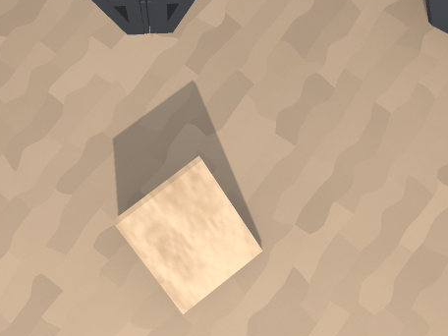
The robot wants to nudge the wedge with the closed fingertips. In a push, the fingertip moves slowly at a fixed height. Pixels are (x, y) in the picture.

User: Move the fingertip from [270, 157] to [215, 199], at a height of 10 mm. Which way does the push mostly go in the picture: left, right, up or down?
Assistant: left

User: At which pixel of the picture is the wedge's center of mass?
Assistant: [181, 227]

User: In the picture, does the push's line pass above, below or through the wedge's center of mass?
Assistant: Through it

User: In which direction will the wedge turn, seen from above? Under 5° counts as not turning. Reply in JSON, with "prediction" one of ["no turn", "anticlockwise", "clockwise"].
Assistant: {"prediction": "no turn"}
